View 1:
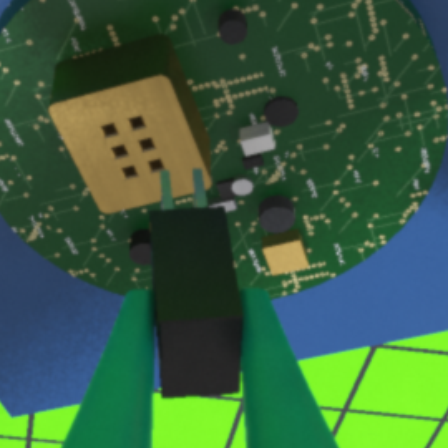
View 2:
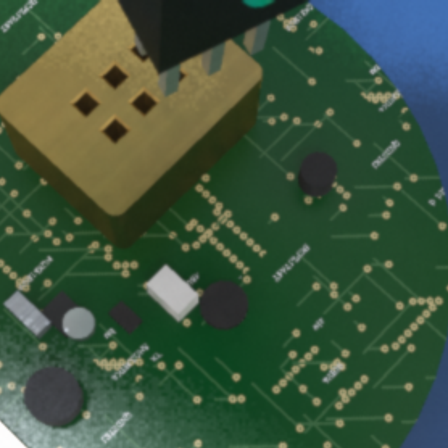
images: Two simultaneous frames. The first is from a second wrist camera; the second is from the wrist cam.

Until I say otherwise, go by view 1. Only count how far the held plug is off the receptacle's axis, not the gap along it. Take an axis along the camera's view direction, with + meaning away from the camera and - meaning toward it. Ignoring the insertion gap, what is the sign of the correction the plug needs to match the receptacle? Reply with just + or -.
+
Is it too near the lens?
Yes
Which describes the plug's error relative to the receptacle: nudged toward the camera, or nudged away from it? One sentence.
It's nudged toward the camera.
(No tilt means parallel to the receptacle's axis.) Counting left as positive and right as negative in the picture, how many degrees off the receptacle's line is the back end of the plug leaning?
-4.4°
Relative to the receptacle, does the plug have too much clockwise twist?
Yes.
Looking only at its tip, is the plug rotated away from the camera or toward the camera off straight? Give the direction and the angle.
Away from the camera, 1.9°
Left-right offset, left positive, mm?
-8.4 mm
